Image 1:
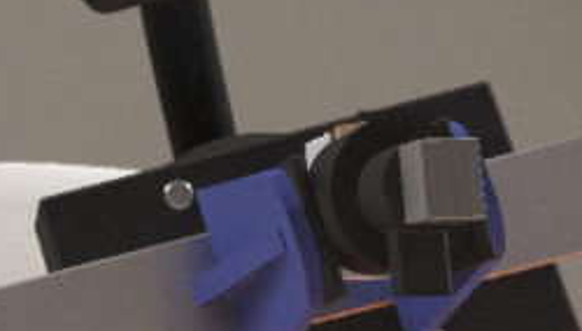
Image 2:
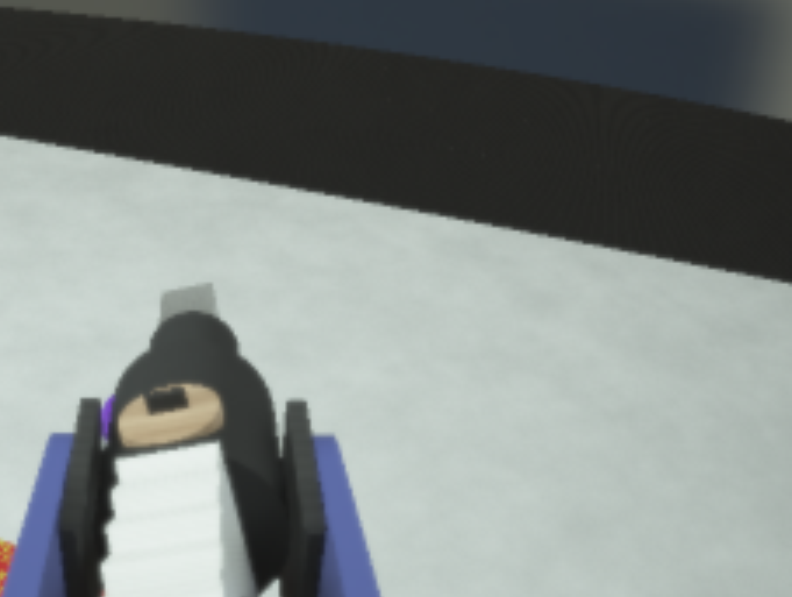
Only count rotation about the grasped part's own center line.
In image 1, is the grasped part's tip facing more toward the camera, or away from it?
Toward

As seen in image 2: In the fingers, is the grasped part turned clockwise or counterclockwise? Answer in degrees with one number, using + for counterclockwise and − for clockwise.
+13.0

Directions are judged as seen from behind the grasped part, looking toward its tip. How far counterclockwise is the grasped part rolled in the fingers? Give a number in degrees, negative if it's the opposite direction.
+13.0

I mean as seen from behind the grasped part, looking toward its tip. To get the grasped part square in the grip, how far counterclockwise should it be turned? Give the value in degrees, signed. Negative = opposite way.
-13.0
